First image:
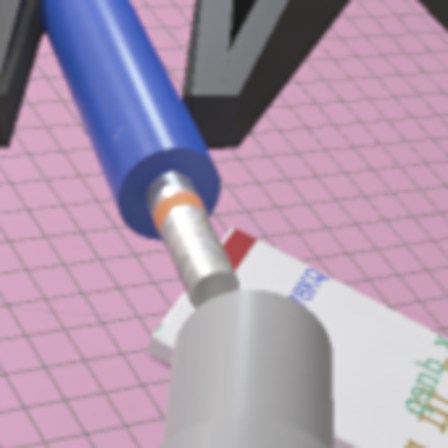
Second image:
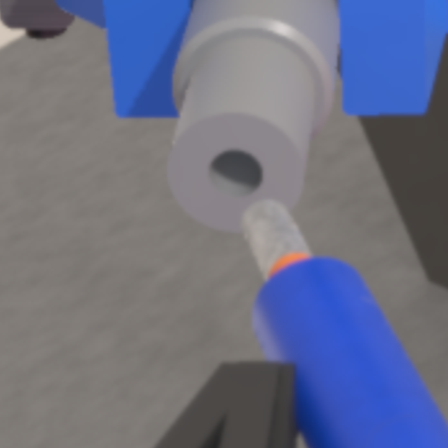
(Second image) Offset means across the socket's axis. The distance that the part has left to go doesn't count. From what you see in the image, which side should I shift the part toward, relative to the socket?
The left
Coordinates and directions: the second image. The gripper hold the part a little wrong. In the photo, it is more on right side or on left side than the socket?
Right side
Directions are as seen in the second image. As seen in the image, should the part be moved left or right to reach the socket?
Left
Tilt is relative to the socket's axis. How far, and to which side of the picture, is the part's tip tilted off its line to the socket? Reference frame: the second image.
18° to the left
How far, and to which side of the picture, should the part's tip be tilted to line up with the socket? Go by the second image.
18° to the right
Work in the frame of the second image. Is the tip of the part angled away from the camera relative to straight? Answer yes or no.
yes
